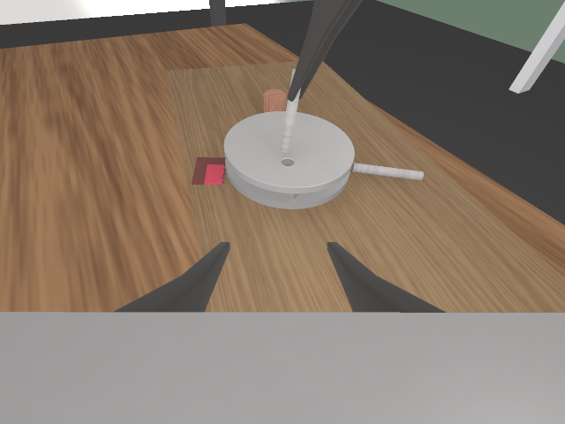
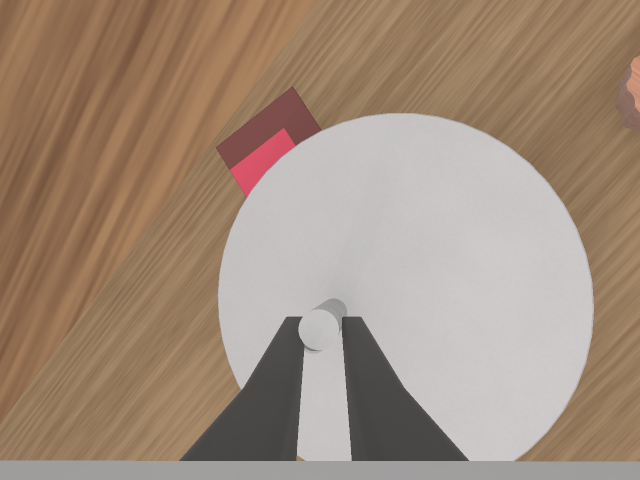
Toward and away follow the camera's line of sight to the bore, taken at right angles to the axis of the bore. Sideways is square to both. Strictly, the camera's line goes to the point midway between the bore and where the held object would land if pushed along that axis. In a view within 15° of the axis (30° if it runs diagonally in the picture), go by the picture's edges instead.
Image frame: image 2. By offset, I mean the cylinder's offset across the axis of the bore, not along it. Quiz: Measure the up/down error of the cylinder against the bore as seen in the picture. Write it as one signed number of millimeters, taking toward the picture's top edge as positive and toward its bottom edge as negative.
+4.4 mm
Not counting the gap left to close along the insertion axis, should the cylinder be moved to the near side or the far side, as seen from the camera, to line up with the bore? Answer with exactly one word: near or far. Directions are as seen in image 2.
far
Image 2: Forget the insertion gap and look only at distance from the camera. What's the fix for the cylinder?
Move it away from the camera.
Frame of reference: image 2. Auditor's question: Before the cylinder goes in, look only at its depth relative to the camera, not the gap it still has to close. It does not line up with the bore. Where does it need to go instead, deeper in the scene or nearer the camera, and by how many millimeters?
Deeper in the scene, 9.5 mm
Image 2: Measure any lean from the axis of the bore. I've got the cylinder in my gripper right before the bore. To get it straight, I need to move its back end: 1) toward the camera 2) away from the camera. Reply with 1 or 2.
2
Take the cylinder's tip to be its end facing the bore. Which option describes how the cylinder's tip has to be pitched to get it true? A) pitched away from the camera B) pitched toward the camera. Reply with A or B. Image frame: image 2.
B
